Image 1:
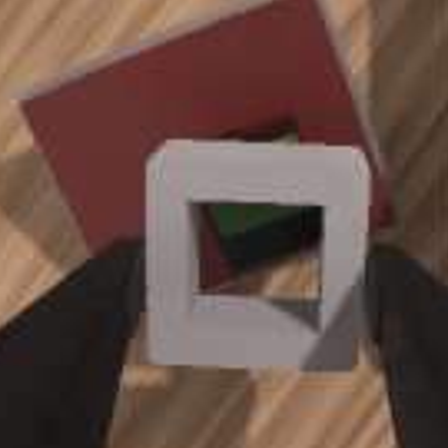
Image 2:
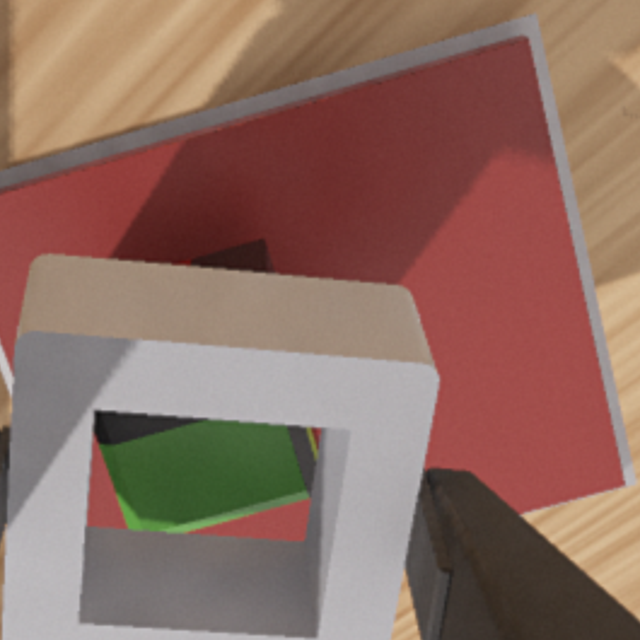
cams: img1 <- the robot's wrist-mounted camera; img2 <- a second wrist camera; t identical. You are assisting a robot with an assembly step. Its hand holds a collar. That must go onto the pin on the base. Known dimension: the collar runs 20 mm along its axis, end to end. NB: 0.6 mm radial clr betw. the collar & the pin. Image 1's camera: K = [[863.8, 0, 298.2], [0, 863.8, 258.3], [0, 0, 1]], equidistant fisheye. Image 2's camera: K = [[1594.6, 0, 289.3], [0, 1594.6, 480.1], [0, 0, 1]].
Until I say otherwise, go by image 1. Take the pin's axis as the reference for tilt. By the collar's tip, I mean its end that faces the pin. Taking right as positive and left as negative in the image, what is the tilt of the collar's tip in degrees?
2°
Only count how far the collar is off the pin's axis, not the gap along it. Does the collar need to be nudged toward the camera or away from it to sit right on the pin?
Toward it
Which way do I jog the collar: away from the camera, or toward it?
toward
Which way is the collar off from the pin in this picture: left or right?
left
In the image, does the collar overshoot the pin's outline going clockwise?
Yes.
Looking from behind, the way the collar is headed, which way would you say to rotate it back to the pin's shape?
Counterclockwise.
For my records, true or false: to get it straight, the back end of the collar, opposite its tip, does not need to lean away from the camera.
False
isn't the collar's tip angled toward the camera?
no
